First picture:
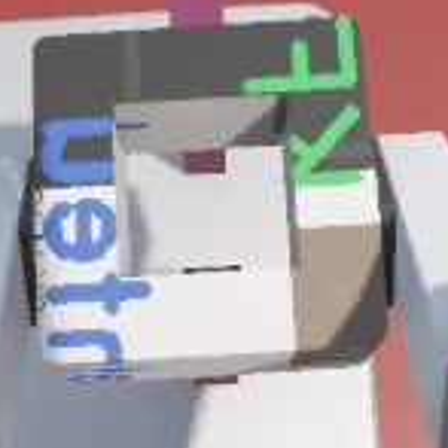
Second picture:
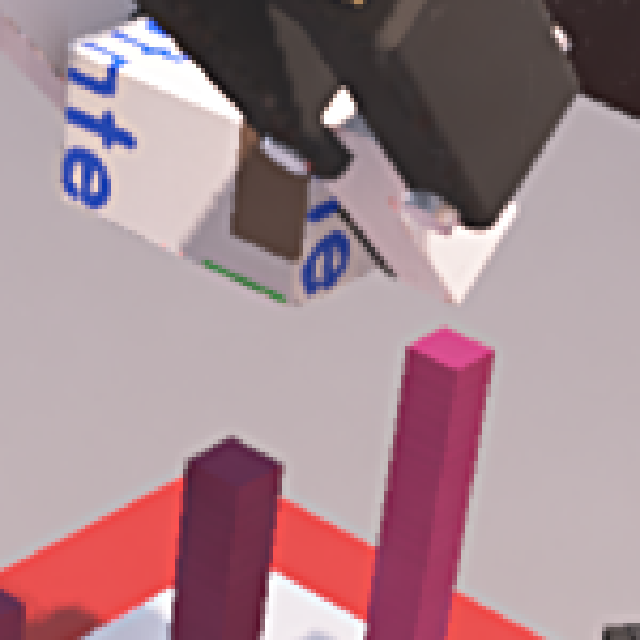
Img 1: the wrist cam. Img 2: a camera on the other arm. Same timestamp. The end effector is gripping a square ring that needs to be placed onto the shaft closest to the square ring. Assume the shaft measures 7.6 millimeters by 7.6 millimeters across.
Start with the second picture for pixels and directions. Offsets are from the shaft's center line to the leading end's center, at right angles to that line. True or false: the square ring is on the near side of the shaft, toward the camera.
False

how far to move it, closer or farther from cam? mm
closer, 2 mm

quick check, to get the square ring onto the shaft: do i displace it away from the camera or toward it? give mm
toward the camera, 2 mm

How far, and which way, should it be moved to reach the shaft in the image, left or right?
1 mm left

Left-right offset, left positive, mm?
-1 mm

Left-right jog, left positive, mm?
1 mm
